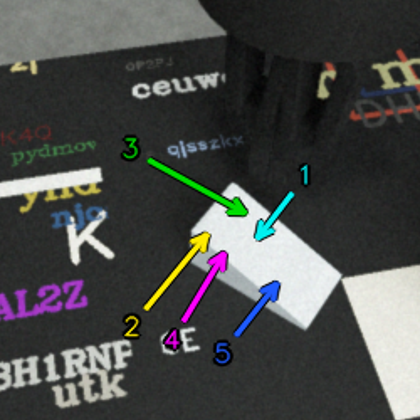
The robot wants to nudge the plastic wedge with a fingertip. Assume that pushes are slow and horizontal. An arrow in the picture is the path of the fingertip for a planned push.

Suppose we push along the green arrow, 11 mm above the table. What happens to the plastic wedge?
It slides, and turns clockwise by about 15° (seen from above).
